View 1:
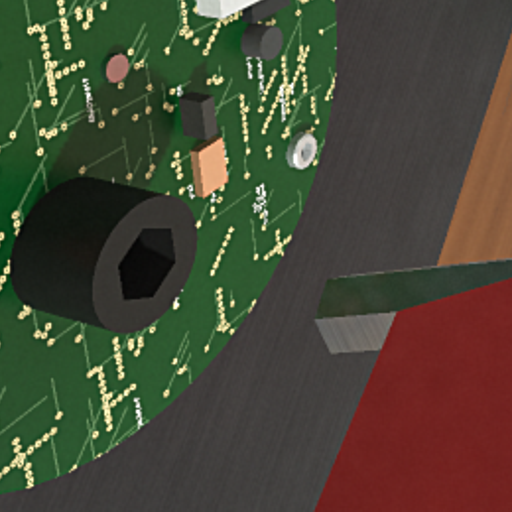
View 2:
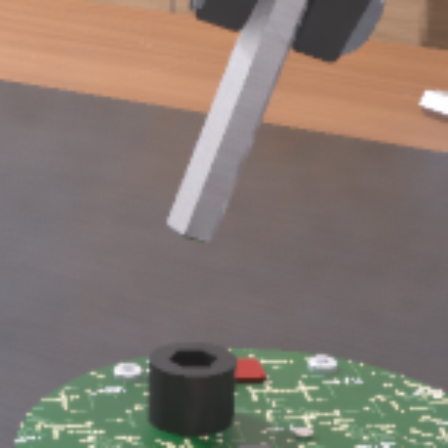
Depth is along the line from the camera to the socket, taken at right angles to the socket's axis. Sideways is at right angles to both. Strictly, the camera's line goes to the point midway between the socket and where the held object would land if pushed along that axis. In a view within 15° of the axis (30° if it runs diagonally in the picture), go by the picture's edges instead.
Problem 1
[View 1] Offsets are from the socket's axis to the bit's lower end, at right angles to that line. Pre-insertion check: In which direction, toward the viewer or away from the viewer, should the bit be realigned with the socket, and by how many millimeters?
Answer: Toward the viewer, 3.4 mm
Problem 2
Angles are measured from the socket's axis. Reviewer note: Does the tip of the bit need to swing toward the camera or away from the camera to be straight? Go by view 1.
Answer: The tip needs to swing 13° toward the camera.
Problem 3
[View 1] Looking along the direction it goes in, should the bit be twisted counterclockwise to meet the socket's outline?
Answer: No.
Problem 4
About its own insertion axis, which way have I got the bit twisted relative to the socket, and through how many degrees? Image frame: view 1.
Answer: Counterclockwise, through 4 degrees.
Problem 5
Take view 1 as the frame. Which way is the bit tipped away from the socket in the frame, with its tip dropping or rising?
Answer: dropping
